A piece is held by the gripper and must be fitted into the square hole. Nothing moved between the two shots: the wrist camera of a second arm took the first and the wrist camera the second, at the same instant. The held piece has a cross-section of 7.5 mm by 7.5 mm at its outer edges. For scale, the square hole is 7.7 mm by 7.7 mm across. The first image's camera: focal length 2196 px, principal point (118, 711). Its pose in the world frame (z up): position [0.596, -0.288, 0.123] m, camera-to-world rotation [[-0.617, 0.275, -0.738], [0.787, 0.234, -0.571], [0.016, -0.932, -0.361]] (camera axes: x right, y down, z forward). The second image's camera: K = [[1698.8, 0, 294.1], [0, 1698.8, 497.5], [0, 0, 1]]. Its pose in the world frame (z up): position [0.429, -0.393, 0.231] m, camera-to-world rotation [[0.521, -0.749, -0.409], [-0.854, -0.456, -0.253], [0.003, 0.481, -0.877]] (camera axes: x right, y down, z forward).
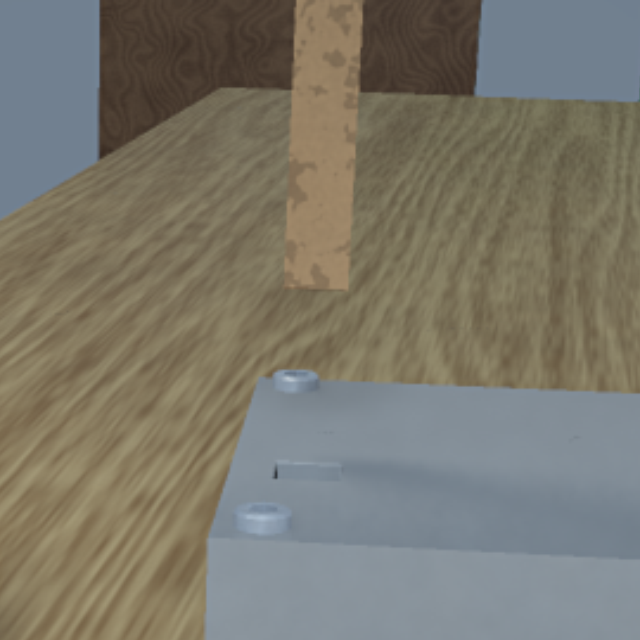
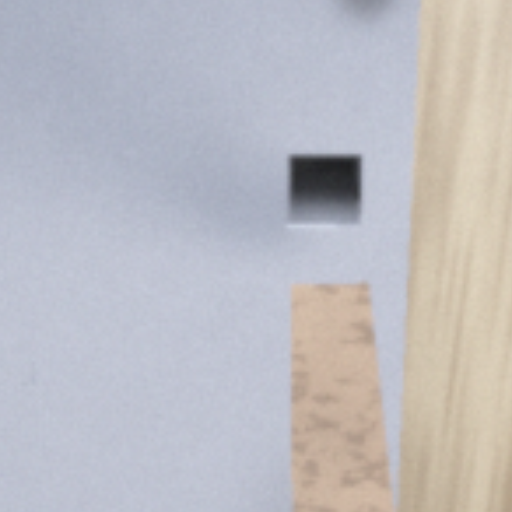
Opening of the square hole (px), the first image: (307, 471)
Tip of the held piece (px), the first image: (316, 284)
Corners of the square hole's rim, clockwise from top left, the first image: (277, 461), (341, 464), (339, 481), (273, 477)
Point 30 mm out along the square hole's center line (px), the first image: (320, 217)
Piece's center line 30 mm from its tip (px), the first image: (329, 20)
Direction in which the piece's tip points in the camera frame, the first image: [-0.02, 0.93, 0.36]
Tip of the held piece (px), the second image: (330, 318)
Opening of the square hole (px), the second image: (324, 191)
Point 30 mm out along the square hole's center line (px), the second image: (330, 297)
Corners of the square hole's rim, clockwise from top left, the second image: (289, 156), (361, 156), (359, 226), (288, 225)
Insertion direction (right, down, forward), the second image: [0.00, -0.48, 0.88]
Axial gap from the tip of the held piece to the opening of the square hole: 21 mm
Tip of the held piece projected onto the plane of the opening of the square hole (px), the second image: (325, 242)
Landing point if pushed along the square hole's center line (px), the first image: (307, 458)
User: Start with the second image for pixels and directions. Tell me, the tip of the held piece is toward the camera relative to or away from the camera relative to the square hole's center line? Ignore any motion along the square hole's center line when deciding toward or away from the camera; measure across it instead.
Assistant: Away
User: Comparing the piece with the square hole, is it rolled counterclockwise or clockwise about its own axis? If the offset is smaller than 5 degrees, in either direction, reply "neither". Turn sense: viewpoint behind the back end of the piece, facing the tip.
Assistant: neither
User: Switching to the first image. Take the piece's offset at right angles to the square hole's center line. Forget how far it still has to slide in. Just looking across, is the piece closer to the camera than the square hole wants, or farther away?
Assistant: farther away
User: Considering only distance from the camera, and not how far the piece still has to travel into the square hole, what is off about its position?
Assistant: It is too far from the camera
